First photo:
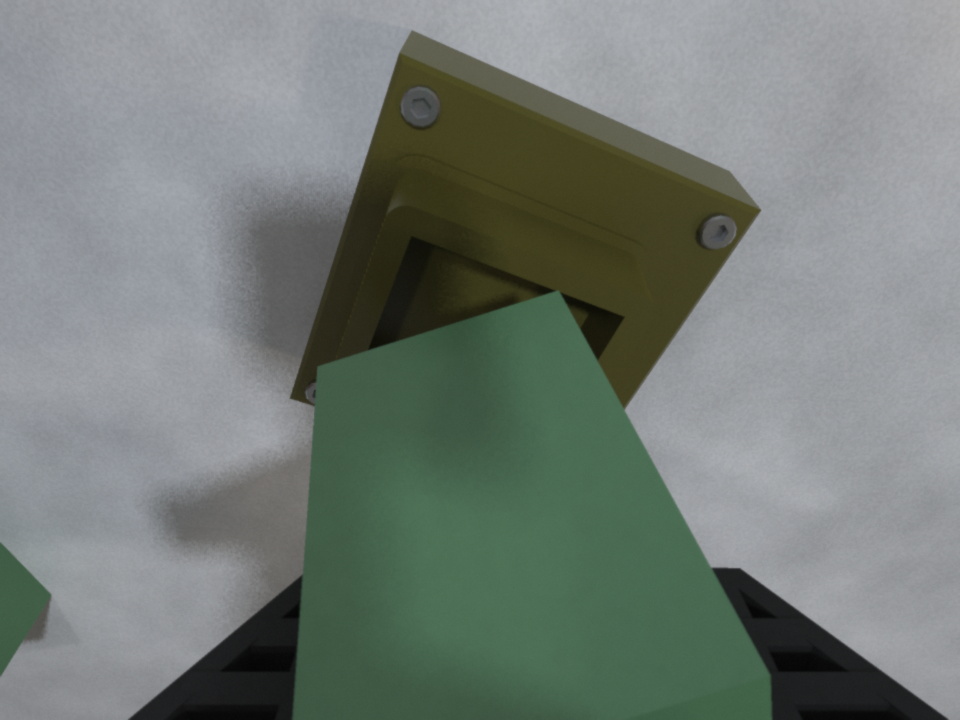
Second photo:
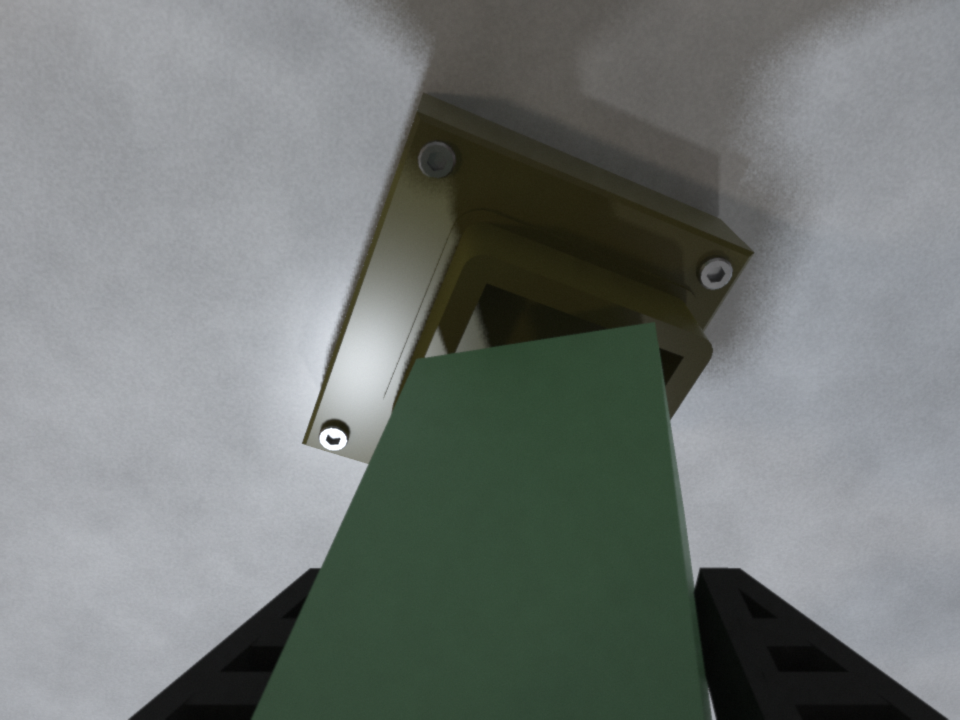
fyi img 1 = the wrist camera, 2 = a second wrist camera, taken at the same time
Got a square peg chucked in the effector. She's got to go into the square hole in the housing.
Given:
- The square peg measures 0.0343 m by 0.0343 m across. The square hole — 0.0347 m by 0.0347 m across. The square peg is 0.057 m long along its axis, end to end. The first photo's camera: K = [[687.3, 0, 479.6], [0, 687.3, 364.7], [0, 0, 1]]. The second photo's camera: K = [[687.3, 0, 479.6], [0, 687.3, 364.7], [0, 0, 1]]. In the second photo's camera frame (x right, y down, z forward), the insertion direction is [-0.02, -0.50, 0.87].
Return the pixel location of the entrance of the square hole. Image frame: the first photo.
(477, 365)

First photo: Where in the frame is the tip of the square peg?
(471, 421)

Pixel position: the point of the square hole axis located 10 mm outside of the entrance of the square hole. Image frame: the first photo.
(476, 404)

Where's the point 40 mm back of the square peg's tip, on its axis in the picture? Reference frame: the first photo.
(528, 662)

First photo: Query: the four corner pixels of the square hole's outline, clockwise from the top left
(411, 235), (625, 316), (530, 468), (345, 409)

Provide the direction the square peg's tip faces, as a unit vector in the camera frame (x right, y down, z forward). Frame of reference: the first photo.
[-0.16, -0.55, 0.82]

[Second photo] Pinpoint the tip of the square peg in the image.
(555, 438)

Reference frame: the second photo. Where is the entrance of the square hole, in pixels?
(542, 407)

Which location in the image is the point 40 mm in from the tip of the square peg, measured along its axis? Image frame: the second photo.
(530, 673)

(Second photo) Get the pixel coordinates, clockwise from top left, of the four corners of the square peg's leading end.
(416, 358), (654, 322), (684, 512), (476, 529)

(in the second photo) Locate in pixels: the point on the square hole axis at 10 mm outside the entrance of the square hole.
(548, 442)

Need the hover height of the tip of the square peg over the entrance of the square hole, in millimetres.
12 mm

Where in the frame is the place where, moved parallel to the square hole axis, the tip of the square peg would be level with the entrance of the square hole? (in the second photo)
(547, 396)

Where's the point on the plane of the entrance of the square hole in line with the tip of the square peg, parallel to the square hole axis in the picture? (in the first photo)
(473, 375)

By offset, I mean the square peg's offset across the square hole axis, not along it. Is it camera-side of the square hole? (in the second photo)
Yes.

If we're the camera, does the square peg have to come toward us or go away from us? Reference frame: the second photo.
away from us

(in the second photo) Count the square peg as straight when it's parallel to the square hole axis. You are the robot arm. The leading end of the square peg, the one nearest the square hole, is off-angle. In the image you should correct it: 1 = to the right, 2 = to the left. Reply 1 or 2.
2

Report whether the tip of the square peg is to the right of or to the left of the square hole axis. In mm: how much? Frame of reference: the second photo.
right, 1 mm

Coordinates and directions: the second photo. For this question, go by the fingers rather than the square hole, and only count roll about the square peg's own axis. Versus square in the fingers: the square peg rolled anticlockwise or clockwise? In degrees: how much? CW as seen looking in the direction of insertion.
anticlockwise, 15 deg

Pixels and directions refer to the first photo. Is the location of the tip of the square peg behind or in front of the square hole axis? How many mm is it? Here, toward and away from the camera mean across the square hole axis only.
behind, 2 mm

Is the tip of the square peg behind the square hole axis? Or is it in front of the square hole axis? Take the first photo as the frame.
behind
